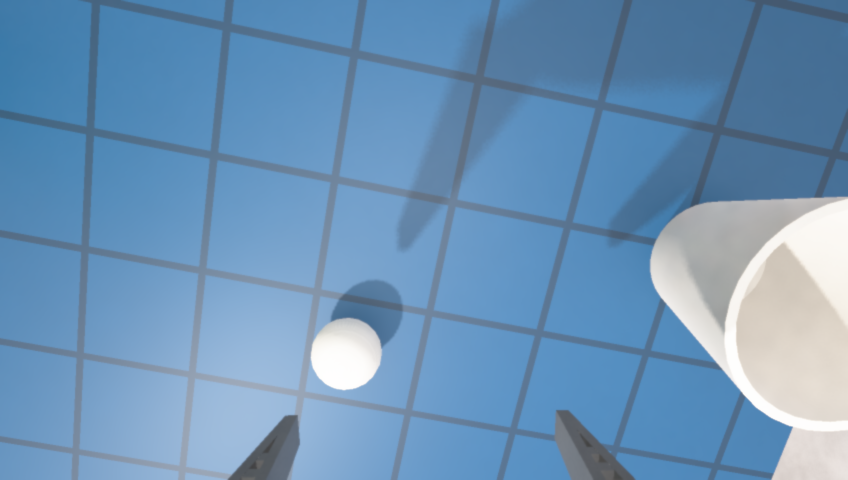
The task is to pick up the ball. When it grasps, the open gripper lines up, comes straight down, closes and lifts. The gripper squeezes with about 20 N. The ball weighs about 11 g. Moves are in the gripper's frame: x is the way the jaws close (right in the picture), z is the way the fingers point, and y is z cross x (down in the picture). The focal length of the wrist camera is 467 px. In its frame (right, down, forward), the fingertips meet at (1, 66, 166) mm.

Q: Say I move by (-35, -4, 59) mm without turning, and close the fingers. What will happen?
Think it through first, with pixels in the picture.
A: Open fingertips: (255, 348) and (446, 344)
Their height above the table: 16 mm
Way in: clear.
The fingers overlap it by 17 mm from their tips.
Width at the pads: 32 mm
Once gripped, the pads press on it head-on.
Weight: about 11 g
Center of mass: (346, 353), 3 mm horizontally from the middle of where it's gripped
The pads can hold that.
Answer: It's held firmly, and lifts cleanly.

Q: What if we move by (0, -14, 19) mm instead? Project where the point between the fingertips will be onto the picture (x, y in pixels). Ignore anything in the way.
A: (425, 365)

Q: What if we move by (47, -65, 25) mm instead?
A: (547, 230)
